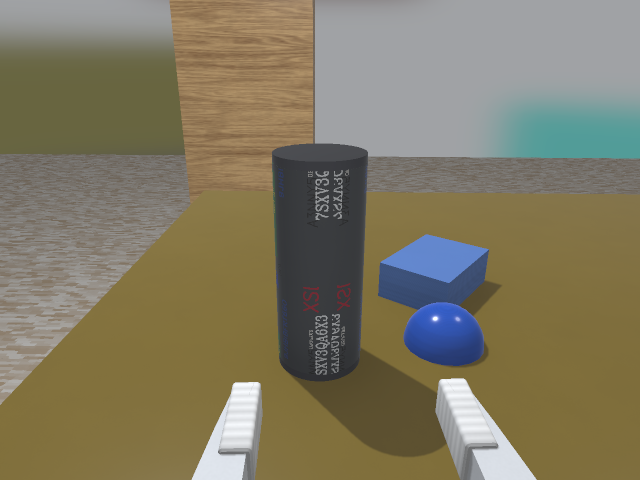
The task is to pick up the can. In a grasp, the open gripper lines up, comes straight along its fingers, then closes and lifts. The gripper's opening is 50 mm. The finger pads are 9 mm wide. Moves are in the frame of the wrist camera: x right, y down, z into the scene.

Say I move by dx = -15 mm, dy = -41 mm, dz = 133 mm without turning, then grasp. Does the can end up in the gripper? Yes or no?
No

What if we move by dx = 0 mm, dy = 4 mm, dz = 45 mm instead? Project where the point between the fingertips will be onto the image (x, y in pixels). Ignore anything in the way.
(342, 368)

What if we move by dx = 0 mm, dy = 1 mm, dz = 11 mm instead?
(347, 389)

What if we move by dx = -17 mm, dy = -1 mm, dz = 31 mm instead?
(296, 364)
